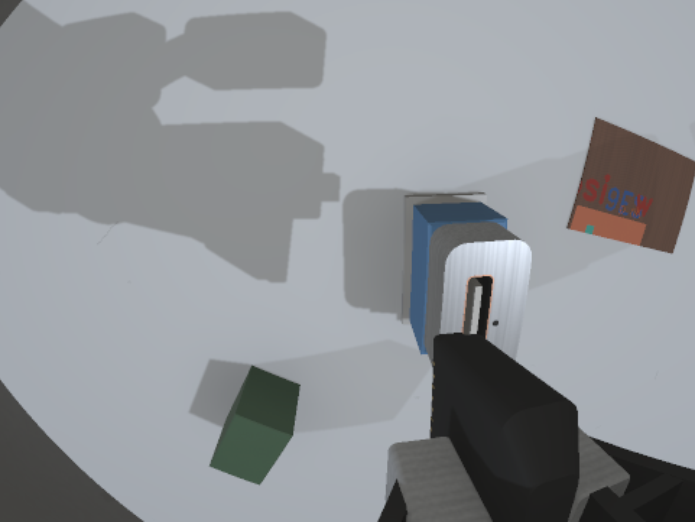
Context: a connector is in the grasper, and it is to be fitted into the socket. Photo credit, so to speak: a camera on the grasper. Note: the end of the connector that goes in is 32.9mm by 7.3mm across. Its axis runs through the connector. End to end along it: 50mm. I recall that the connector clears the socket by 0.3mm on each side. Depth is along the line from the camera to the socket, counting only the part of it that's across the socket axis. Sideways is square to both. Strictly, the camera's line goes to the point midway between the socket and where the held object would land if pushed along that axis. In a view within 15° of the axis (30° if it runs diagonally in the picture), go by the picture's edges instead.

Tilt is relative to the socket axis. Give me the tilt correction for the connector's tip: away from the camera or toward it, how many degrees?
Toward the camera, 14°
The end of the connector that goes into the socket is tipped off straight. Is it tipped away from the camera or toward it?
away
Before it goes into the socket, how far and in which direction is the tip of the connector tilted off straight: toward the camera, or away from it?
14° away from the camera
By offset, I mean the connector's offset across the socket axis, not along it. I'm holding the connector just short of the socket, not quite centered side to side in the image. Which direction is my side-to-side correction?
Rightward.
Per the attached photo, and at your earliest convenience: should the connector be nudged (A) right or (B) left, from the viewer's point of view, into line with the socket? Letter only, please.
A
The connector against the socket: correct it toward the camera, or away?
away
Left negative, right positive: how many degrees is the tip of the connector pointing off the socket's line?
-7°
